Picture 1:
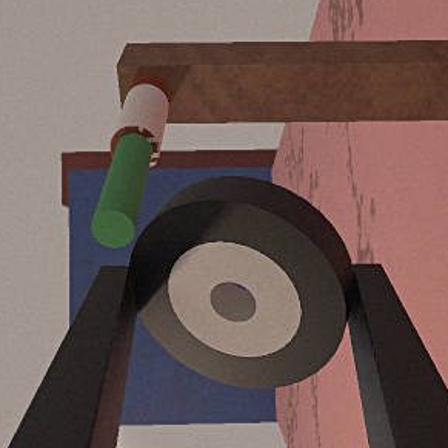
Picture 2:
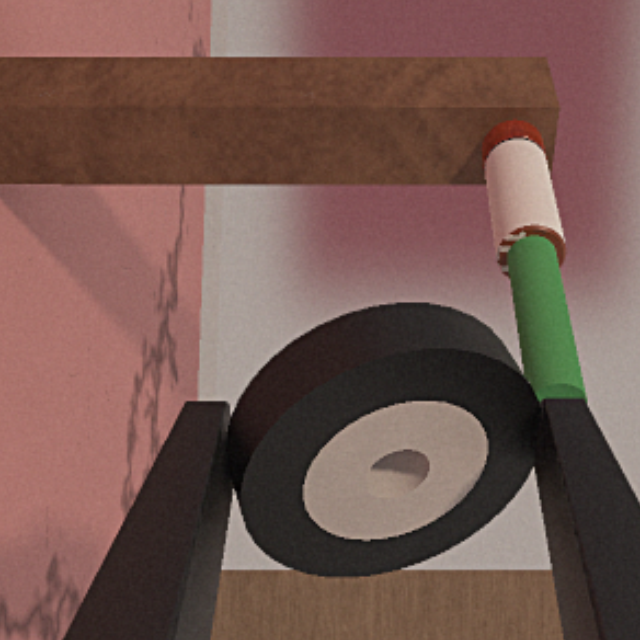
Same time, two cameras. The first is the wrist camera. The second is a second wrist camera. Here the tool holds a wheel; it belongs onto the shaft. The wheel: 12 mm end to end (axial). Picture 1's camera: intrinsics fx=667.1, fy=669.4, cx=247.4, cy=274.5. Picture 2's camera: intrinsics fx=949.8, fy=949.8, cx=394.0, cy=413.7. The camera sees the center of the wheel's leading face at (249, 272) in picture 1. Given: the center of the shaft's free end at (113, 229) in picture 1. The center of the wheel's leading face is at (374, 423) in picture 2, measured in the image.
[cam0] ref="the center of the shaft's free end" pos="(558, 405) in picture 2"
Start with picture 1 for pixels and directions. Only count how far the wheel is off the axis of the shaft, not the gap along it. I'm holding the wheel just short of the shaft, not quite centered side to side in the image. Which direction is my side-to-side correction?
Leftward.

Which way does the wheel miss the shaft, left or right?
right

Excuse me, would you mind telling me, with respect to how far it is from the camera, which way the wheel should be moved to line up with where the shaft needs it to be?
Nearer the camera

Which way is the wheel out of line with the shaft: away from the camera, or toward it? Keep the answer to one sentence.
It is out of line away from the camera.

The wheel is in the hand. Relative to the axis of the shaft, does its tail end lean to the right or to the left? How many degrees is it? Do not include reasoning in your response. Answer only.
Left, 18.3°
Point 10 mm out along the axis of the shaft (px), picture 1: (106, 252)
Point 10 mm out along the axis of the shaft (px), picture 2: (565, 447)
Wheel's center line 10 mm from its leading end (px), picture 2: (394, 467)
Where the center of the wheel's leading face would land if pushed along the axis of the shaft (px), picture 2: (375, 380)
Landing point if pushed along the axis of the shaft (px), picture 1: (247, 248)

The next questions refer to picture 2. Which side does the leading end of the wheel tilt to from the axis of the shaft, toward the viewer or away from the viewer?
Toward

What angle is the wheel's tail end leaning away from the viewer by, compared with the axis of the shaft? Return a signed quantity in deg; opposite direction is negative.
2.3

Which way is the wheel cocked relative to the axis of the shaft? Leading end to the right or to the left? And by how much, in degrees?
Left, 18.4°
